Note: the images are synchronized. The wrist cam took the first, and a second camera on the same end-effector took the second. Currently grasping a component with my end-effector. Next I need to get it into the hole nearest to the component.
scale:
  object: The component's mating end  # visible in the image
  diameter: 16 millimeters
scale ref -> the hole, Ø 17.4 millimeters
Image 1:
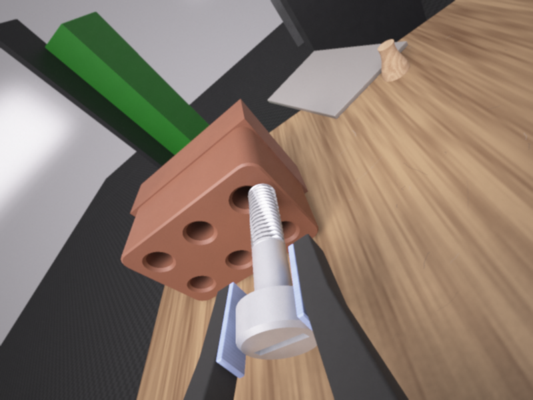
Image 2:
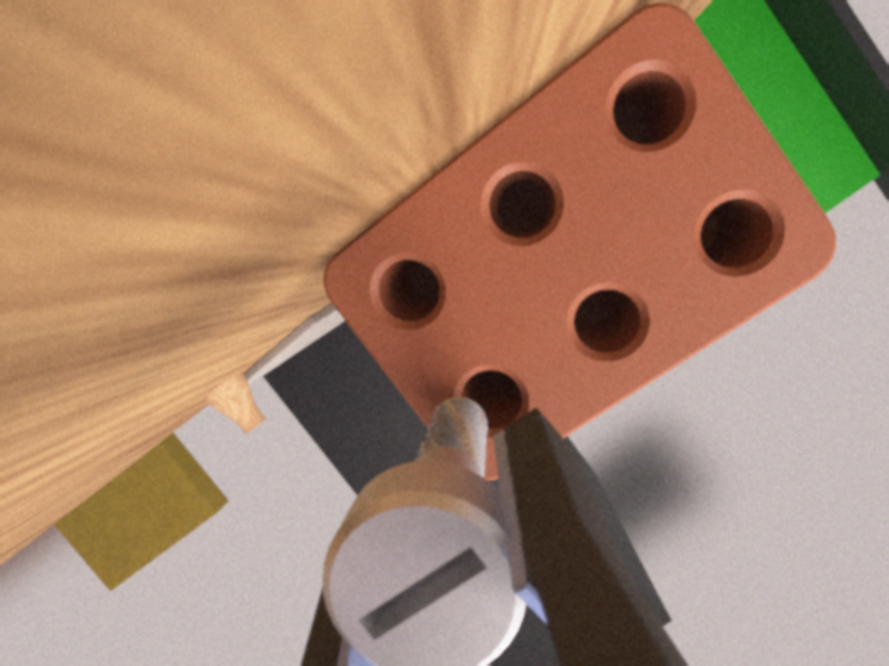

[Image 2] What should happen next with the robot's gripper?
Swing the component's tail end 2° left and 3° away from the camera, pivoting on its tip. Shift the component 6.9 mm right and 7.7 mm toward the camera. Then slide it straight in.
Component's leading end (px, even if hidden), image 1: (261, 194)
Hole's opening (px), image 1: (247, 200)
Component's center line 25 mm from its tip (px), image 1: (266, 226)
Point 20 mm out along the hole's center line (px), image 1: (250, 223)
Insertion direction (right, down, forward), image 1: [-0.14, -0.62, 0.77]
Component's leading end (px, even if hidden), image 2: (459, 423)
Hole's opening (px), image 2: (490, 401)
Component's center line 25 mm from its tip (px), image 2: (452, 455)
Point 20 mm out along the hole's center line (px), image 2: (485, 427)
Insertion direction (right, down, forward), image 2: [0.14, -0.20, 0.97]
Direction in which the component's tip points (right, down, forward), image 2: [0.09, -0.16, 0.98]
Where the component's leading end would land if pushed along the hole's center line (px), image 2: (460, 419)
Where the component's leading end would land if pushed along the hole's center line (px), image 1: (261, 191)
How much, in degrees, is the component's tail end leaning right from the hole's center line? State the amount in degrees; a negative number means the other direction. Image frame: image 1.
-3
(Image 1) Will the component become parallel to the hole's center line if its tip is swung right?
No
